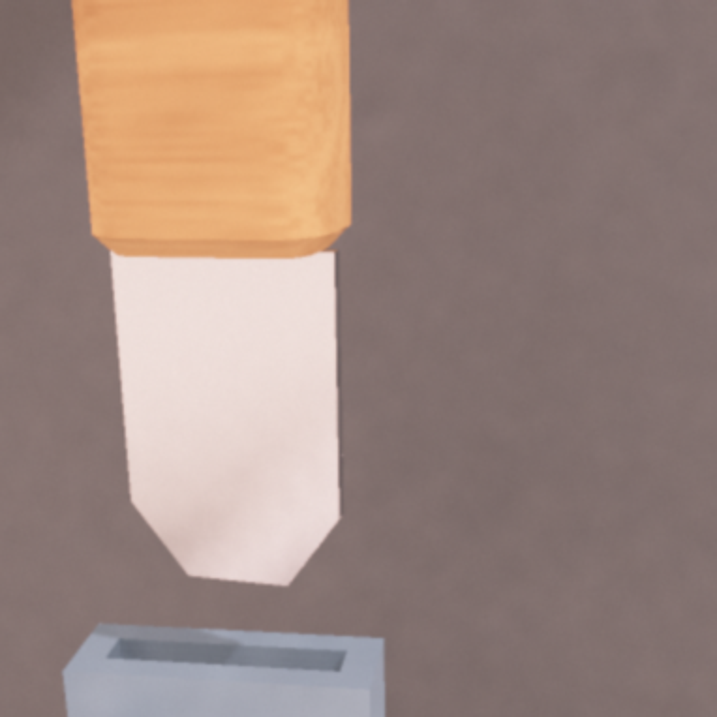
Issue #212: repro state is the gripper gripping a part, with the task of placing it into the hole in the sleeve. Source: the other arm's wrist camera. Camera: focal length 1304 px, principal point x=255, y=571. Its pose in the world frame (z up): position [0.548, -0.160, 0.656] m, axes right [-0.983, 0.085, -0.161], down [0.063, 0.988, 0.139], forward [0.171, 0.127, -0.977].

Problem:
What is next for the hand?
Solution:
Twist the part 8° counterclockwise, as seen from its rear end. Shift the part 2 mm left and 2 mm to the far side. Then slide it straight in.

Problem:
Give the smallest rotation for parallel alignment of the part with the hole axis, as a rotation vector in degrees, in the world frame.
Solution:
[0, 0, 0]

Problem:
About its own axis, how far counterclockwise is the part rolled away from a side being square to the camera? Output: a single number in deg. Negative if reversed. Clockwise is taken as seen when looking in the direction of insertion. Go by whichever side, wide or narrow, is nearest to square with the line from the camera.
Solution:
-22

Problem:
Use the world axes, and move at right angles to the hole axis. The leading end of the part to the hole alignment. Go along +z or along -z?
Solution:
-z

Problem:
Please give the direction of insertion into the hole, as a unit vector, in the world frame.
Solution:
[0.08, 0.96, -0.25]

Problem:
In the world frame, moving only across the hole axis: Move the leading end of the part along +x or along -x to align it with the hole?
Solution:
+x
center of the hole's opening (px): x=225, y=654
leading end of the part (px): x=238, y=578
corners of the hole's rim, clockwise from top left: x=119, y=638, x=347, y=650, x=340, y=671, x=105, y=658
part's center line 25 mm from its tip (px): x=226, y=342
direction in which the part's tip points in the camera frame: [0.04, 0.92, 0.38]
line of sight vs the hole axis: 64°
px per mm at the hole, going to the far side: 4.0
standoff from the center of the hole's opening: 10 mm
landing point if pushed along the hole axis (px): x=243, y=663
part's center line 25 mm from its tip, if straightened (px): x=226, y=342
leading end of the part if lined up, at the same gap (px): x=221, y=571
